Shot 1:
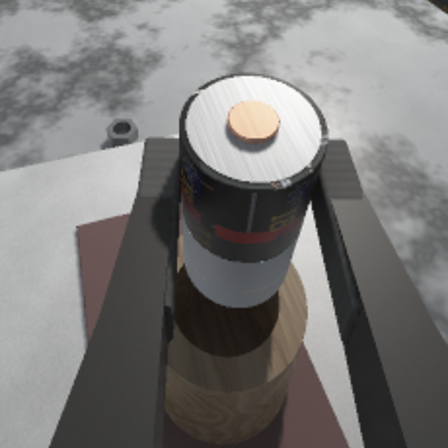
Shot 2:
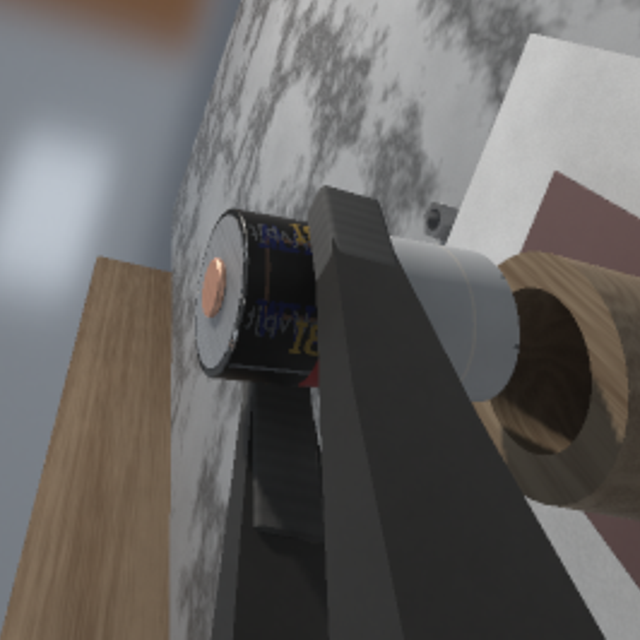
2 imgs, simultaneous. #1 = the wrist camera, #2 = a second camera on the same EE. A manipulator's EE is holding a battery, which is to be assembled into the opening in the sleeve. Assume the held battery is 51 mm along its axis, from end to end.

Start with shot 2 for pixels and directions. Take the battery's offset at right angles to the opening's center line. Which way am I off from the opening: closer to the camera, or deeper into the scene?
Deeper into the scene.

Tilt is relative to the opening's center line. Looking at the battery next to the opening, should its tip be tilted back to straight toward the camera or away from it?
Its tip should be tilted back toward the camera.

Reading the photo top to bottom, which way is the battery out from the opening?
Toward the top

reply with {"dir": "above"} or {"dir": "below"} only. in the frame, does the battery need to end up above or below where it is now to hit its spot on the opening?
{"dir": "below"}

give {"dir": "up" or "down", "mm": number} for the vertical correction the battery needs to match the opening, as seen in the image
{"dir": "down", "mm": 5.0}

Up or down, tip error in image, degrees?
Up 4°

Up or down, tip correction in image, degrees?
Down 4°

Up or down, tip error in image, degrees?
Up 4°
